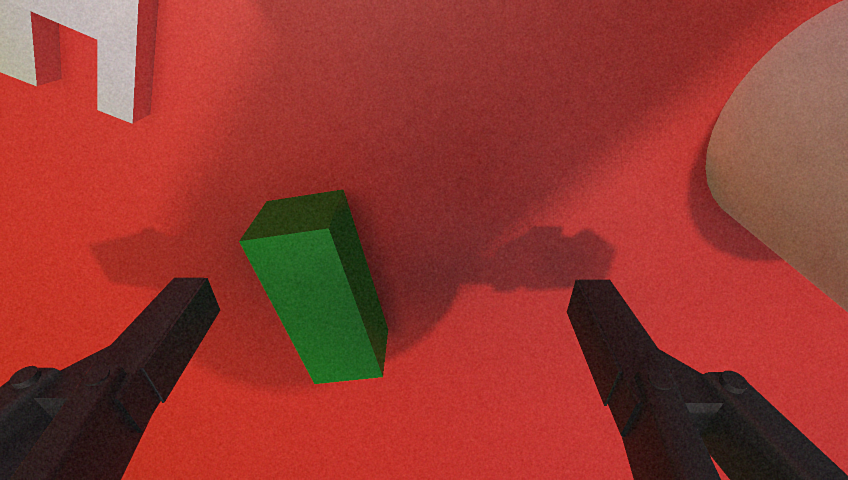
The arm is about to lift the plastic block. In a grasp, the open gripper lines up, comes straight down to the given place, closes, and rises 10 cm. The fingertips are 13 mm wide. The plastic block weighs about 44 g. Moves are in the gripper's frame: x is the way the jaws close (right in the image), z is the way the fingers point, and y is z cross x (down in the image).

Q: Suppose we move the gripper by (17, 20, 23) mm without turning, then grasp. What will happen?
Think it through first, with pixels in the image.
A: Open fingertips: (305, 294) and (589, 295)
Their height above the table: 13 mm
Way in: a finger hits the plastic block at (299, 328).
Answer: A finger hits the plastic block on the way in.
